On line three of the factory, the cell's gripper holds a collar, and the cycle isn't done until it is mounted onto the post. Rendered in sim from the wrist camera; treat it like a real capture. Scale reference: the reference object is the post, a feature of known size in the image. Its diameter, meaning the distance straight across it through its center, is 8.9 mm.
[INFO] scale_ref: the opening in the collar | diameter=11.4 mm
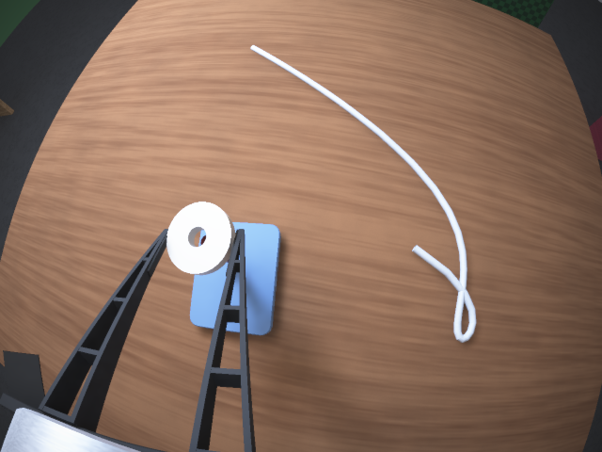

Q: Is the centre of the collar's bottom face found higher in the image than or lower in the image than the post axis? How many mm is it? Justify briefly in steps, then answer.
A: Leading end at (202, 239), post at (207, 242)
Gap along the axis ≈ 3.8 mm
Pushed straight on, it lands at (205, 241)
Its miss has a component of 0.7 px toward the top of the picture
Scale that way ≈ 1.73 px/mm
Offset = 0.7 / 1.73 = 0.4 mm
So: 0.4 mm higher
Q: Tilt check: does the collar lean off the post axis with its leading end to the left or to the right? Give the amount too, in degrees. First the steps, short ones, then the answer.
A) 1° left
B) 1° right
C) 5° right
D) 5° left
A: Leading end at (202, 239)
10 mm back along its center line: (194, 235)
If it were straight, that would be at (196, 235)
The difference has a component of 1.6 px to the left
At about 1.73 px/mm, that's 1.6 / 1.73 = 0.9 mm
Its rear end leans asin(0.9 / 10) = 5° that way, so its leading end points to the right
So: C
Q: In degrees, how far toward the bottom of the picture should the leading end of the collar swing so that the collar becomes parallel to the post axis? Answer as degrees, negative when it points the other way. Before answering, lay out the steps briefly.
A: Leading end at (202, 239)
10 mm back along its center line: (194, 235)
If it were straight, that would be at (196, 235)
The difference has a component of 0.1 px toward the bottom of the picture
At about 1.86 px/mm, that's 0.1 / 1.86 = 0.1 mm
Its rear end leans asin(0.1 / 10) = 1° that way, so its leading end points toward the top of the picture
So: +1
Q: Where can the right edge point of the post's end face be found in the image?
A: (215, 242)
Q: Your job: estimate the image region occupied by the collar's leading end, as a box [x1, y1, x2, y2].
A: [173, 206, 235, 275]
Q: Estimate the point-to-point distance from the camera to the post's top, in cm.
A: 16.9 cm
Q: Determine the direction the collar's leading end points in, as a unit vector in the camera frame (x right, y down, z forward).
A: [0.17, 0.26, 0.95]
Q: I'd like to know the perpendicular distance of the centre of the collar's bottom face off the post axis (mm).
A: 1.6
